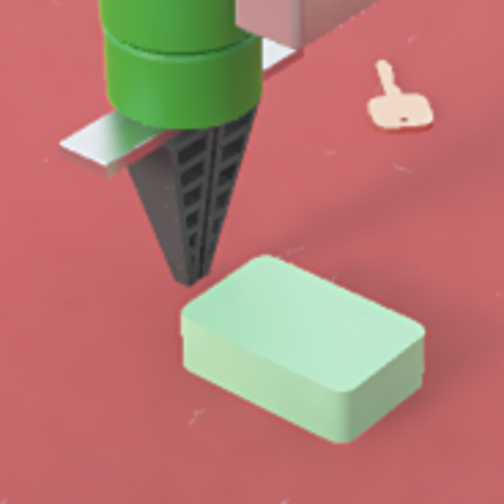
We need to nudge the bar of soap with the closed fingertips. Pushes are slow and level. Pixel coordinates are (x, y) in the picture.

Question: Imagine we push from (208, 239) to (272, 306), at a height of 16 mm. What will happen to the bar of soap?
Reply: It slides along with almost no turn.
